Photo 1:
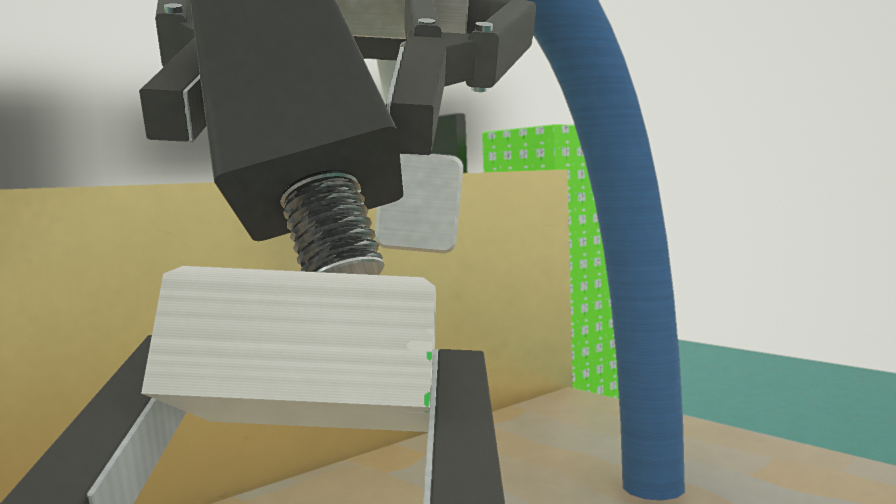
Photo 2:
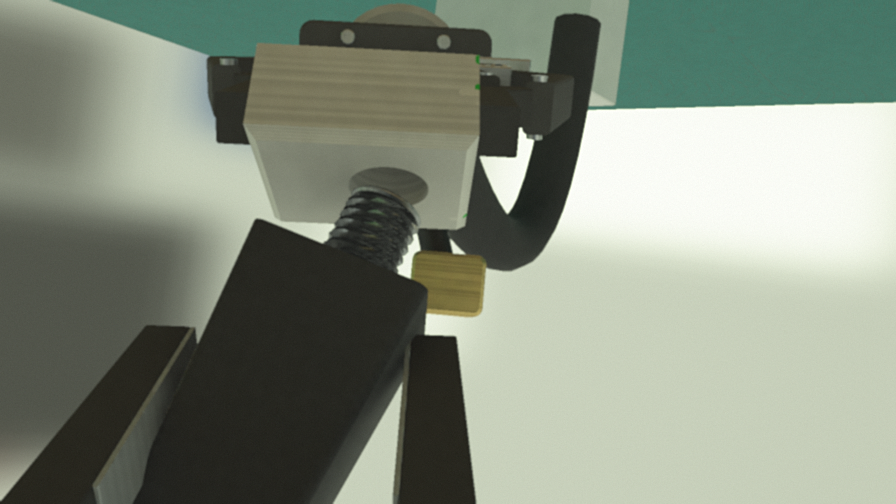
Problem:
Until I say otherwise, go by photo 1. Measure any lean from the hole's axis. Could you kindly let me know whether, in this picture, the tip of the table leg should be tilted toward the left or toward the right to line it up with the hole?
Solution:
The tip should be tilted toward the left.
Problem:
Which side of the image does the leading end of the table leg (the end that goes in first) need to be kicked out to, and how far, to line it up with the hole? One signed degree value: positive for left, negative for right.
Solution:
20.8°
